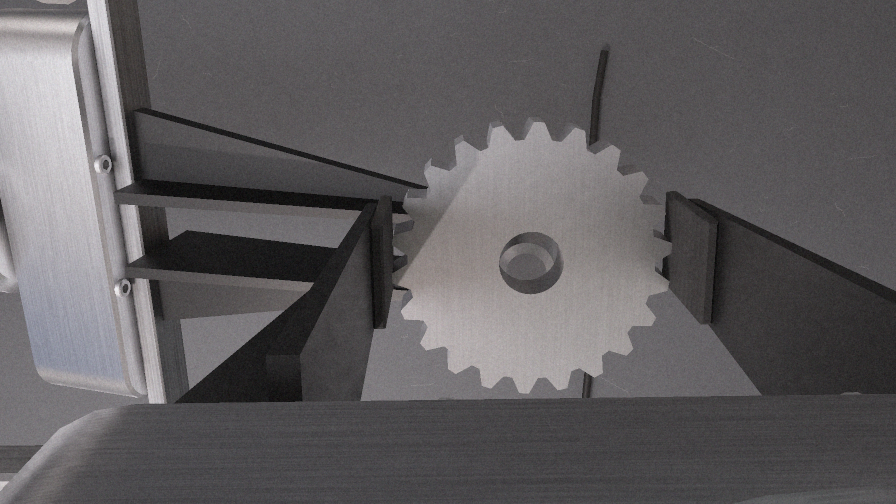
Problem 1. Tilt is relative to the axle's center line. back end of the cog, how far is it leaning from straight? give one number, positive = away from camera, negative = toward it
-6°
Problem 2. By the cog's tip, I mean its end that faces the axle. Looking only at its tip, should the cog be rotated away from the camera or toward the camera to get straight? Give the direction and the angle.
Toward the camera, 6°
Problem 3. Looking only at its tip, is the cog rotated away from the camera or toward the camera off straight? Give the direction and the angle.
Away from the camera, 6°
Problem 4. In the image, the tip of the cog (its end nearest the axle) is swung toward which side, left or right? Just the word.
left
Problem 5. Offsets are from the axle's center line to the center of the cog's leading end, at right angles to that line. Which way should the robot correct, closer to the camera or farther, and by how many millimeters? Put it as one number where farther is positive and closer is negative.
+8 mm
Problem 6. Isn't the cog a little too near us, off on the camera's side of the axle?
Yes
